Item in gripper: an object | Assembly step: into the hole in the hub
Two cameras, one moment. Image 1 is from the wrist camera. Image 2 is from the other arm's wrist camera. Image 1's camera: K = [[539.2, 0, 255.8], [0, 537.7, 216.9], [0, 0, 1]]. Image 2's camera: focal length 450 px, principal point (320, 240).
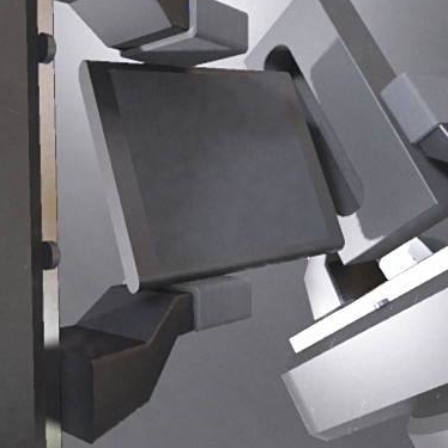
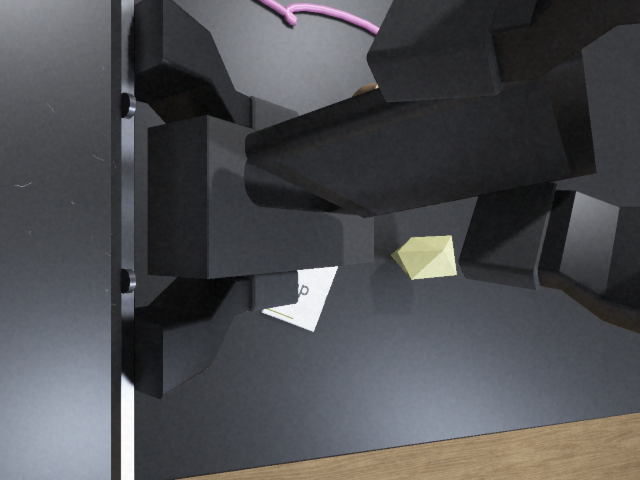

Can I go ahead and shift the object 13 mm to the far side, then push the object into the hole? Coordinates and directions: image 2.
Not yet. Tilt the object's rear end 8° toward the bottom of the picture and 2° to the near side, pivoting on its leading end. Roll it 10° counterclockwise, as seen from its rear end. Then make that move, and slide it straight in.

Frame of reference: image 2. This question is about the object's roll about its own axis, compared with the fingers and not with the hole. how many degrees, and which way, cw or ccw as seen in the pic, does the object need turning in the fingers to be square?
20° cw

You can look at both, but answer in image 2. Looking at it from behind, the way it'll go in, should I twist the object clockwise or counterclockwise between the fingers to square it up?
clockwise
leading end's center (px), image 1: (309, 159)
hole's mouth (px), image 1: (309, 126)
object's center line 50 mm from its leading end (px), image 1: (146, 169)
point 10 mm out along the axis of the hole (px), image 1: (287, 124)
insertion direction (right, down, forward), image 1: [0.72, -0.05, 0.69]
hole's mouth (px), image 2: (317, 188)
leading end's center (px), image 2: (318, 183)
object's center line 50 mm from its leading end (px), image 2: (532, 128)
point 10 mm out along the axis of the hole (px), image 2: (347, 186)
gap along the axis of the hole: 9 mm
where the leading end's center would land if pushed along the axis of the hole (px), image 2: (291, 185)
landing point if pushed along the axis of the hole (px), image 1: (328, 160)

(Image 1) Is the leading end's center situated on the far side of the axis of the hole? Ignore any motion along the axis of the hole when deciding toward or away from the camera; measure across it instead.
no

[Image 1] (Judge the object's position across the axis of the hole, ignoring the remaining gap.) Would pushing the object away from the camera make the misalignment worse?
No
